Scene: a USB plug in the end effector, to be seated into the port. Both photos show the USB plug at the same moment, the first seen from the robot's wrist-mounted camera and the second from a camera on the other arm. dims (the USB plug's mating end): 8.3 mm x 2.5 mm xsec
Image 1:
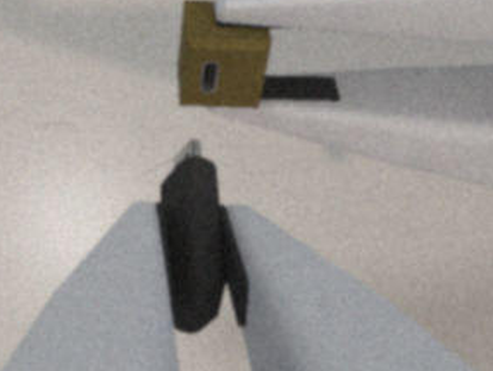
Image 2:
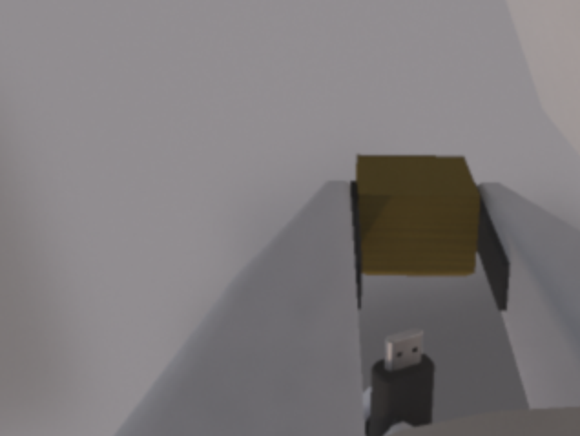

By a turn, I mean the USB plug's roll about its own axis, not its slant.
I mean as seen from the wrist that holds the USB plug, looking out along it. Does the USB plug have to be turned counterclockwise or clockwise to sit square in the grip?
Counterclockwise
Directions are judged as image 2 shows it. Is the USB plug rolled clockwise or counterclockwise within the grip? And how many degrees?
Counterclockwise, 28 degrees
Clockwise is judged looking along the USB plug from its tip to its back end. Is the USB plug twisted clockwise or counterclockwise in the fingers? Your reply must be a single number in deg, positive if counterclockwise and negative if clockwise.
28
